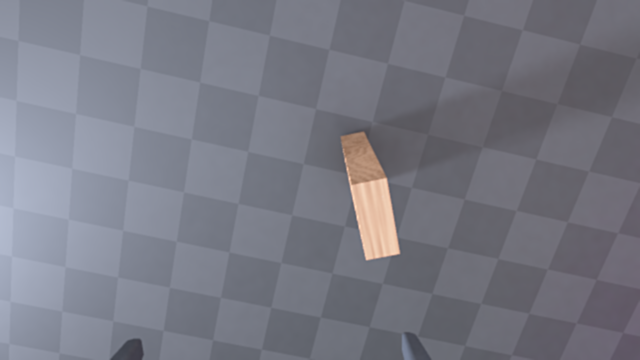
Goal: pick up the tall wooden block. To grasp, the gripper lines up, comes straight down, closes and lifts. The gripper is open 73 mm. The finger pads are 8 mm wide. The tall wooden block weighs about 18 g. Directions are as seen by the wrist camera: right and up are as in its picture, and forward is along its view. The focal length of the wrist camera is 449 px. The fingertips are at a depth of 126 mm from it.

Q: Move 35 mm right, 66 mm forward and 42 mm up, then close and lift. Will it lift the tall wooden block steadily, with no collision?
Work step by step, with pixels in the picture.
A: Open fingertips: (284, 192) and (454, 188)
Their height above the table: 48 mm
Way in: clear.
The fingers overlap it by 36 mm from their tips.
Width at the pads: 13 mm
Once gripped, the pads press on it about 5° from head-on.
Weight: about 18 g
Center of mass: (364, 184), 1 mm horizontally from the middle of where it's gripped
The pads can hold that.
Answer: Yes
